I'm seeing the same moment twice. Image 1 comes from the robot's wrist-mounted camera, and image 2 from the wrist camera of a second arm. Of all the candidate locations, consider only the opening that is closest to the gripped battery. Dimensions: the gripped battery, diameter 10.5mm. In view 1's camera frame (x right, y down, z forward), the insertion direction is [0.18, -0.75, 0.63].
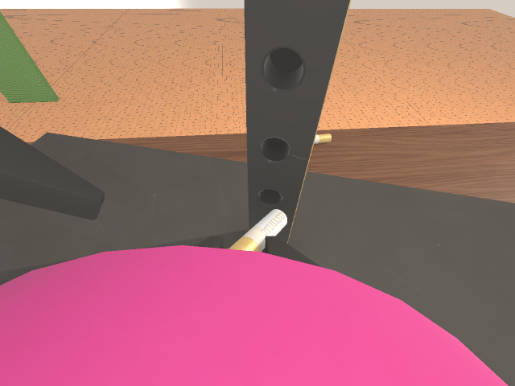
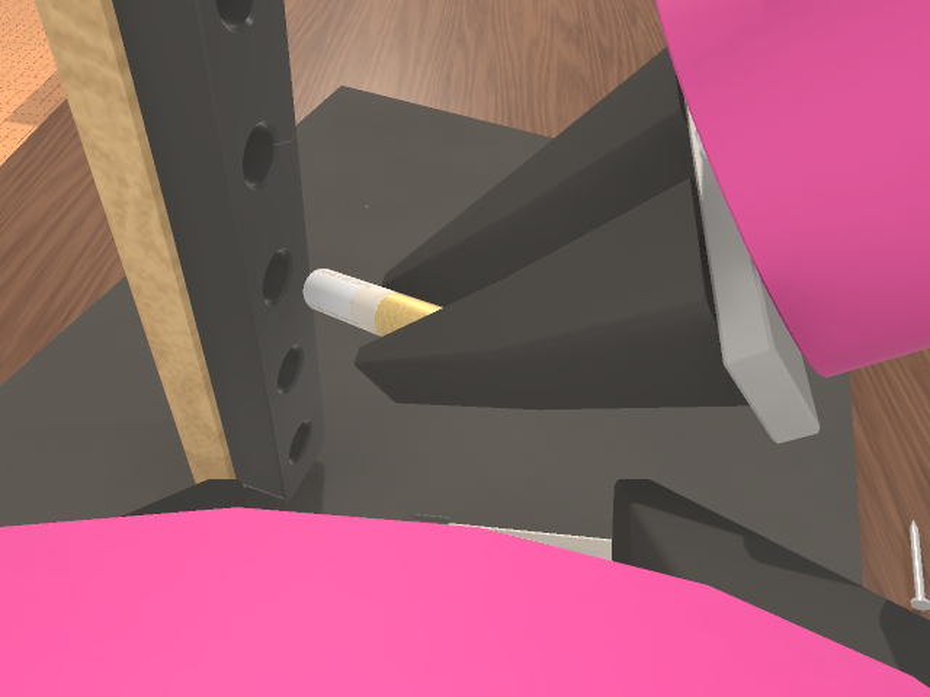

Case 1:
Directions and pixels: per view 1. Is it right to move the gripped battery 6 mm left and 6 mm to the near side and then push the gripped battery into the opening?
Not yet. Tilt the gripped battery's tail end 24° right and 21° to the far side, pivoting on its tip. Then make that move, and push it straight in.
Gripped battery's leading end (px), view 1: (278, 217)
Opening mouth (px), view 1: (269, 198)
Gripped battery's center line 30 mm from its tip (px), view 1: (246, 249)
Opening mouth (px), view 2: (278, 277)
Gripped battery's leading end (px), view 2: (320, 288)
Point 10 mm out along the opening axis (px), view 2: (316, 288)
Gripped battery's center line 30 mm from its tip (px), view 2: (399, 318)
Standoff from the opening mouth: 8 mm
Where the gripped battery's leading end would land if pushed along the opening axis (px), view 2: (293, 280)
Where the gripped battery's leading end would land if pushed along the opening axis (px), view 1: (280, 206)
